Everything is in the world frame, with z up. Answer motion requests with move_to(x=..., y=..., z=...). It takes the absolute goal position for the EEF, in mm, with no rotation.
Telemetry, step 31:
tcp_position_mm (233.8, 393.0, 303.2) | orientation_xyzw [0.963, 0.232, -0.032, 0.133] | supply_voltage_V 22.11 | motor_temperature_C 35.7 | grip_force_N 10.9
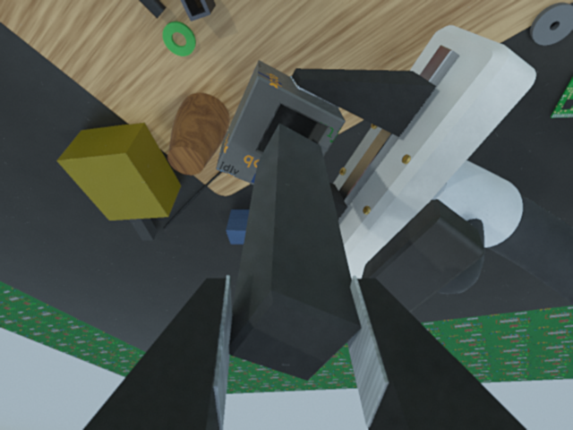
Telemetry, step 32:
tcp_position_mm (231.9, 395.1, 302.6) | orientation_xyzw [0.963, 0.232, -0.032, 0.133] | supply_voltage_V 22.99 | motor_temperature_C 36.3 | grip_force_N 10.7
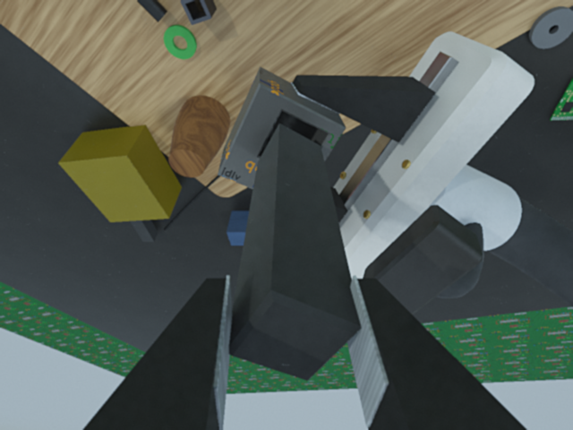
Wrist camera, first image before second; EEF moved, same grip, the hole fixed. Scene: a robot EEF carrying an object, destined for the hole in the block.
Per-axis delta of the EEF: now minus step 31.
(-1.9, 2.1, -0.6)
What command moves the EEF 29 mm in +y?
move_to(x=231.9, y=424.1, z=302.6)
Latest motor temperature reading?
36.3 C
